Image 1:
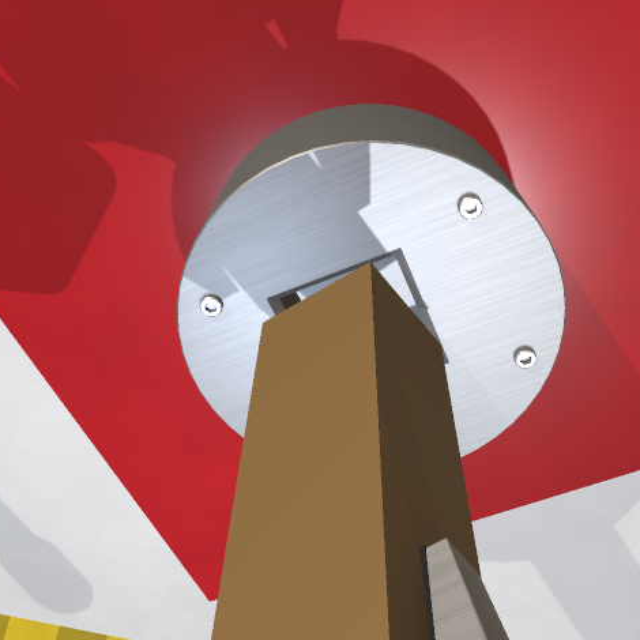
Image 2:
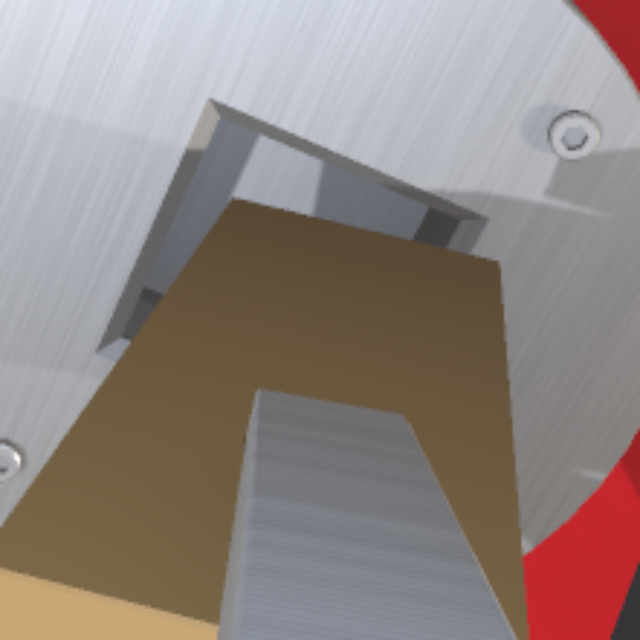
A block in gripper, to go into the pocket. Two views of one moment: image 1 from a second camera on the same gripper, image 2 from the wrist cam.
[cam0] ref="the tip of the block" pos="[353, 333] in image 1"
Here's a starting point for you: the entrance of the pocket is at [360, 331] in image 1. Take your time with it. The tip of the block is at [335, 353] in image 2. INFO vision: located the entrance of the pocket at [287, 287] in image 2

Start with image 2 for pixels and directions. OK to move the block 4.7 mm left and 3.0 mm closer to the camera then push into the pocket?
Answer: Not yet. Swing the block's tail end 7 degrees right and 8 degrees farther from the camera, pivoting on its tip. Turn it 12 degrees clockwise, as seen from its tail end. Then make that move, and slide it straight in.
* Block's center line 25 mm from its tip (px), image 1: [354, 429]
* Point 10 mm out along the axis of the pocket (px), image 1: [360, 356]
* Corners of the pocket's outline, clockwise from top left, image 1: [278, 302], [395, 258], [438, 358], [328, 397]
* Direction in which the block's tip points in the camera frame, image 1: [-0.01, -0.56, 0.83]
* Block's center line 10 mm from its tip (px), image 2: [325, 389]
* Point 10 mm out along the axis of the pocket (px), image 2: [287, 329]
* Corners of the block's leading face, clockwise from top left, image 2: [233, 196], [499, 261], [433, 503], [182, 439]
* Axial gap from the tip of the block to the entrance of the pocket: 9.6 mm
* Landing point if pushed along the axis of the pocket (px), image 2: [333, 312]
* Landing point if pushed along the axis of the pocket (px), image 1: [353, 310]
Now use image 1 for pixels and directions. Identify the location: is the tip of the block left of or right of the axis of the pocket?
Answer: Left
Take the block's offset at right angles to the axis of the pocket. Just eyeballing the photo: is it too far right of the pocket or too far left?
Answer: It's too far left.
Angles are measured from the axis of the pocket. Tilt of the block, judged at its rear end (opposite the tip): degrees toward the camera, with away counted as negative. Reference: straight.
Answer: -10°
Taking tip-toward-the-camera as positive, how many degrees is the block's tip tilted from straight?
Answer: 10 degrees
